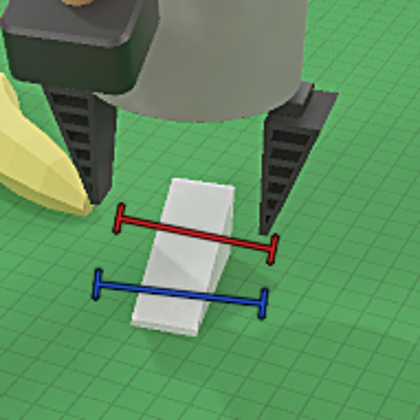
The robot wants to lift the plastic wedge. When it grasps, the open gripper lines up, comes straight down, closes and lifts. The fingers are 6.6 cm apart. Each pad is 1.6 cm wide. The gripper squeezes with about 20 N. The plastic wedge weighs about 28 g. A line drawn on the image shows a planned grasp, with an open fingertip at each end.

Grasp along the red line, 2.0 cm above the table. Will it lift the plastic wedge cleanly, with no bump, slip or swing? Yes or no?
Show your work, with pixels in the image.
Open fingertips: (119, 218) and (272, 249)
Way in: clear.
The fingers overlap it by 0.7 cm from their tips.
Width at the pads: 2.6 cm
Once gripped, the pads press on it about 5° from head-on.
Weight: about 28 g
Center of mass: (188, 253), 0.3 cm horizontally from the middle of where it's gripped
The pads can hold that.
Answer: Yes
